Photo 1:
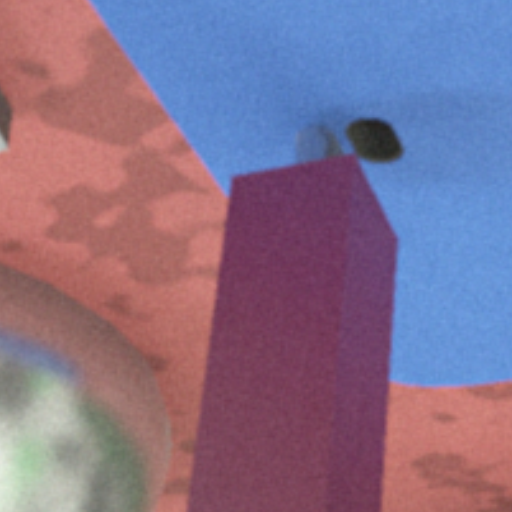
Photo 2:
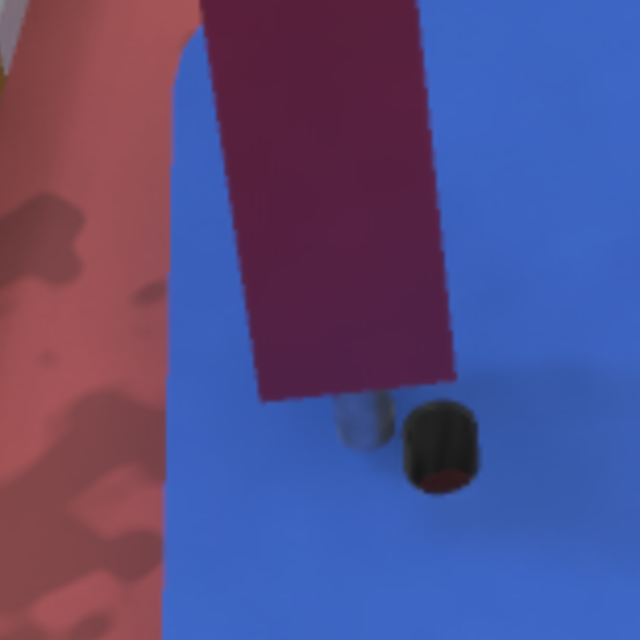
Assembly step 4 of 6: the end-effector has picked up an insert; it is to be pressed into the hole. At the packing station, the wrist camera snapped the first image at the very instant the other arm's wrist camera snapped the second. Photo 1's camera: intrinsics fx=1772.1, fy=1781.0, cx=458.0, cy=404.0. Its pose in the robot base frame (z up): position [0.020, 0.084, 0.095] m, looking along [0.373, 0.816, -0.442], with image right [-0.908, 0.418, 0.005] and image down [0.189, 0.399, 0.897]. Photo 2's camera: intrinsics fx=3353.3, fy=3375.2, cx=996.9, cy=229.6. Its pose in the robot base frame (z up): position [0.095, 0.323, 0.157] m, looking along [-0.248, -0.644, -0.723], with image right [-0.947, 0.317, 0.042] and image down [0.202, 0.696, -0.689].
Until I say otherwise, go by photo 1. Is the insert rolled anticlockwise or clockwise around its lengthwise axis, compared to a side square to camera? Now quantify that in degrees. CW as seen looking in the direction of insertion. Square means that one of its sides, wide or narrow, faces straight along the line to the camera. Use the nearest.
24° anticlockwise
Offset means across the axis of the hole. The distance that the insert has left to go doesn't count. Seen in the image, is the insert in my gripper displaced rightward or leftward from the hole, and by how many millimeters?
Leftward, 4.5 mm
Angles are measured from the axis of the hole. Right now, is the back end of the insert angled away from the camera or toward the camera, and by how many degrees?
Toward the camera, 8 degrees
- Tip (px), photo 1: (322,147)
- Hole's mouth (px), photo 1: (374,141)
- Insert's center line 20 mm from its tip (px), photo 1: (304,336)
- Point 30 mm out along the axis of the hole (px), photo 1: (368,459)
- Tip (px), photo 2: (365,417)
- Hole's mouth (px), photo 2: (440,446)
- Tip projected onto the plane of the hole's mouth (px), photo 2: (367,429)
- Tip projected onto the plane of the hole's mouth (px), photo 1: (322,137)
